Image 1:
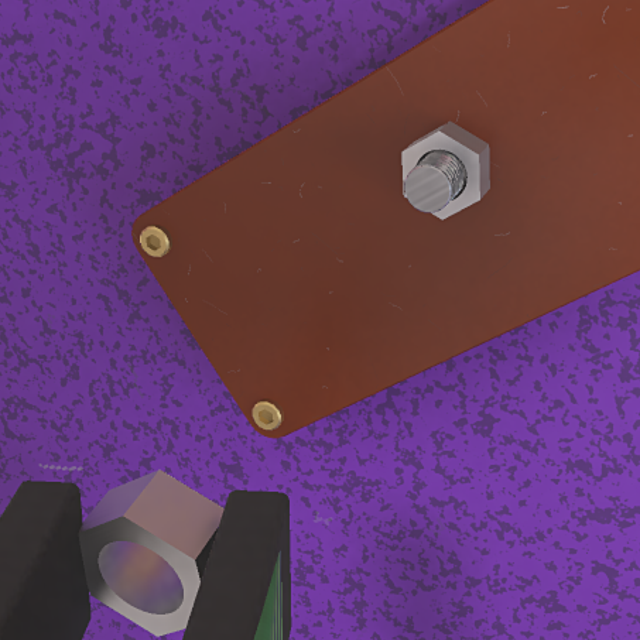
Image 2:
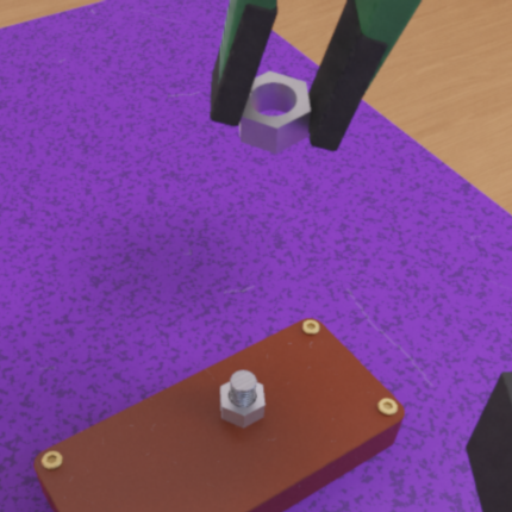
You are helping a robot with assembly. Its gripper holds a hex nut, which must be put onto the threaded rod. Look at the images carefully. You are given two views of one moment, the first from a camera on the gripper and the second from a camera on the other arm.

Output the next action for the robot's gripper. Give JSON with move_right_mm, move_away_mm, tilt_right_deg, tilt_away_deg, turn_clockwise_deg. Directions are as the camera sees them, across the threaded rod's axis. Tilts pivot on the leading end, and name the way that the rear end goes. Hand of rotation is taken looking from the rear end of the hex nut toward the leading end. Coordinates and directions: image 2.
{"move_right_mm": -2.7, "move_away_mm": 6.1, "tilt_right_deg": 2, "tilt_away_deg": 11, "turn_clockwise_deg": 0}
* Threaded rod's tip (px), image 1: [427, 189]
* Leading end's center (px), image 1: [177, 528]
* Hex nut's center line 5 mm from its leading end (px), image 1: [150, 564]
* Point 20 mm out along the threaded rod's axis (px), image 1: [386, 230]
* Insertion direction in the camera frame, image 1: [0.32, -0.36, 0.88]
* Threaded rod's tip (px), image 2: [243, 380]
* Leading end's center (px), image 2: [272, 126]
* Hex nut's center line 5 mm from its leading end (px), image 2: [273, 106]
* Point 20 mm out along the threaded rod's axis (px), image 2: [246, 336]
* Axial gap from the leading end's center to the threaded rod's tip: 89.8 mm
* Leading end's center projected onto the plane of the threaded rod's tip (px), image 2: [251, 397]
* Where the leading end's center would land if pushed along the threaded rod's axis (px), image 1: [440, 229]
